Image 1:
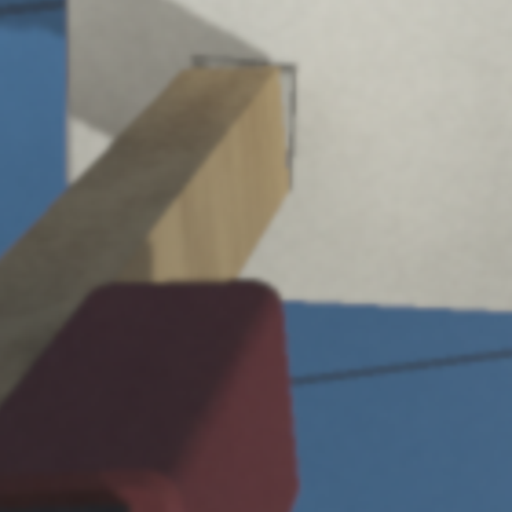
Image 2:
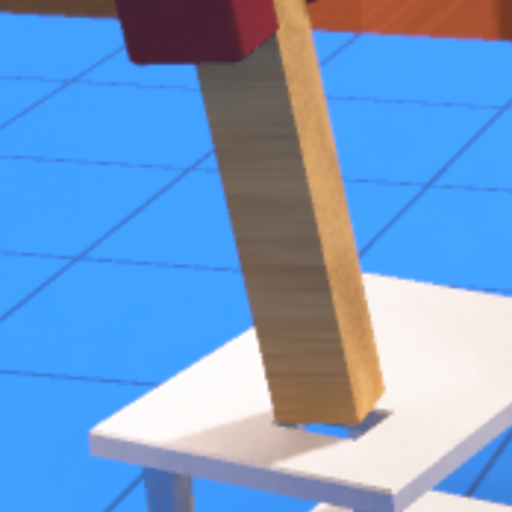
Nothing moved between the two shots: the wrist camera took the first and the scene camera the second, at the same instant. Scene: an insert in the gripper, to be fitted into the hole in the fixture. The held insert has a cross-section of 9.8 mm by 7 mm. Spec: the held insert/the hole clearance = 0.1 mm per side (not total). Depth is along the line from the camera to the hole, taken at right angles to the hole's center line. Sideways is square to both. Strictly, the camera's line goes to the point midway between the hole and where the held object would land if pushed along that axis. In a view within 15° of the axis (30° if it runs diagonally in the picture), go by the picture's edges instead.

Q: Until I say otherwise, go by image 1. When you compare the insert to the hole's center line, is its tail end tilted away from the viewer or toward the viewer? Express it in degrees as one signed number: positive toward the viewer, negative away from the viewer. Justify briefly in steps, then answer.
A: If it were straight, the insert would be seen about 26° from end-on
It's seen about 23° from end-on
Its tail end leans 26 - 23 = 3° toward the viewer, so its tip points away from the viewer
So: +3

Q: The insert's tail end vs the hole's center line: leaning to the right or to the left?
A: Left

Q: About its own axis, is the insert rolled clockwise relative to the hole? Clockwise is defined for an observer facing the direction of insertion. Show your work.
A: Across its tip, its midline runs from [197, 129] to [279, 127]
Matched to the hole, that would run from [197, 124] to [279, 132]
So it's rolled about 8° anticlockwise
So: No
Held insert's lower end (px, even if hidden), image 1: [238, 128]
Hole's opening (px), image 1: [240, 124]
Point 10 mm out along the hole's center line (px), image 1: [219, 182]
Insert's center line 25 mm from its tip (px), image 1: [139, 258]
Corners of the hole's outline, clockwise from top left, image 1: [191, 59], [292, 66], [287, 187], [189, 181]
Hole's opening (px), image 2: [332, 417]
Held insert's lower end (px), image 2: [331, 410]
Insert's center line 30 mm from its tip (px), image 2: [275, 148]
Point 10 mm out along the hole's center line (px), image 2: [326, 330]
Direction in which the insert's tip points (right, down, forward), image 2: [0.13, 0.92, 0.38]
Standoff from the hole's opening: 0.9 mm
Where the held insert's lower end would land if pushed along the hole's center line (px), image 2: [332, 417]
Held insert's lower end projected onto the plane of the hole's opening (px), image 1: [240, 123]

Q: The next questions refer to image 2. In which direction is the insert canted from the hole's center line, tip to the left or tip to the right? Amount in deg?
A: Right, 7°
